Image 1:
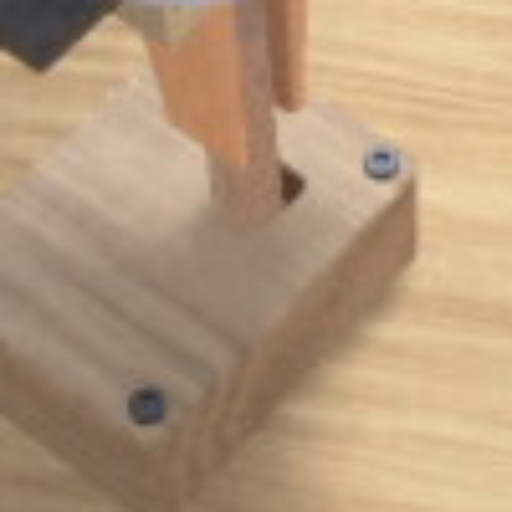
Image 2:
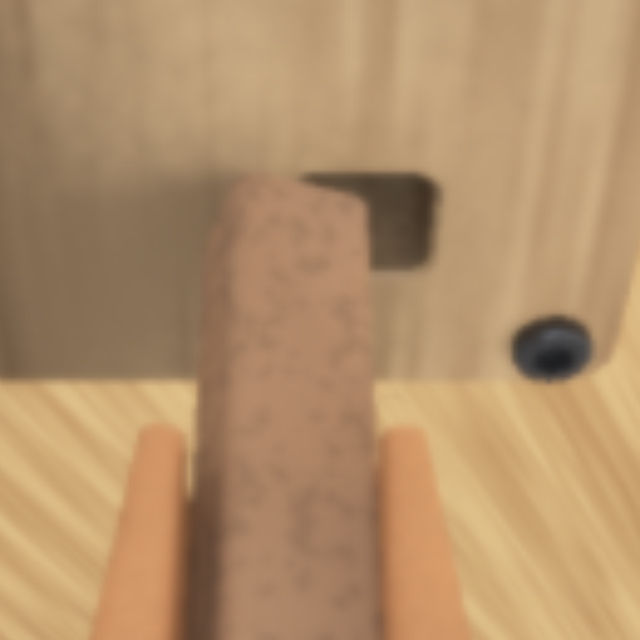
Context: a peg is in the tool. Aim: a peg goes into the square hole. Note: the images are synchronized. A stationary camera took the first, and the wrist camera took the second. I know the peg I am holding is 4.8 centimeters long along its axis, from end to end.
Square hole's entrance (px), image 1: [268, 186]
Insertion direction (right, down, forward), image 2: [-0.01, -0.68, 0.73]
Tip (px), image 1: [247, 206]
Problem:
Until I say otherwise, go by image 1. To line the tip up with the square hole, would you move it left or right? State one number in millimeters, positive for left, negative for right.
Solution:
-4
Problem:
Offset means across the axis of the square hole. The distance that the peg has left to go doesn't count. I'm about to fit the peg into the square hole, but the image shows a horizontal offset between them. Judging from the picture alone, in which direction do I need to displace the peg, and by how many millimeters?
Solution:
Right, 4 mm.
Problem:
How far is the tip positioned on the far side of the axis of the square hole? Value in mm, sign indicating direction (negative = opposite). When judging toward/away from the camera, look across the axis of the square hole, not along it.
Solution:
-4
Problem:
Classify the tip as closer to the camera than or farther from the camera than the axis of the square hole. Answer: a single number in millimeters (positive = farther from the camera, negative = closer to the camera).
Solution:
-4
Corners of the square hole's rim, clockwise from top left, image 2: [292, 177], [437, 177], [428, 276], [291, 276]
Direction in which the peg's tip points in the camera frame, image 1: [0.03, 0.76, 0.65]
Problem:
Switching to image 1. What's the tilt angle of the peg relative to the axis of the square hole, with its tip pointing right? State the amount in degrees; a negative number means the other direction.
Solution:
2
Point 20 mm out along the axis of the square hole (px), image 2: [374, 457]
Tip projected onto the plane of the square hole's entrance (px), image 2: [284, 228]
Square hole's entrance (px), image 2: [362, 228]
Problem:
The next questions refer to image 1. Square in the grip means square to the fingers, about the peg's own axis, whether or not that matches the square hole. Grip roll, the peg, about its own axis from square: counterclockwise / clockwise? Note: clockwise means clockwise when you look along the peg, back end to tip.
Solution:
Clockwise
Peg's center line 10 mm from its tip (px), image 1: [243, 169]
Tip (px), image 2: [284, 231]
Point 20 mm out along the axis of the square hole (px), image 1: [264, 112]
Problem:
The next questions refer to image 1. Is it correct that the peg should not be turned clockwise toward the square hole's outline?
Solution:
Yes
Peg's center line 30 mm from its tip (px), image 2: [282, 591]
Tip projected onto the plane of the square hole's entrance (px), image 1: [247, 207]
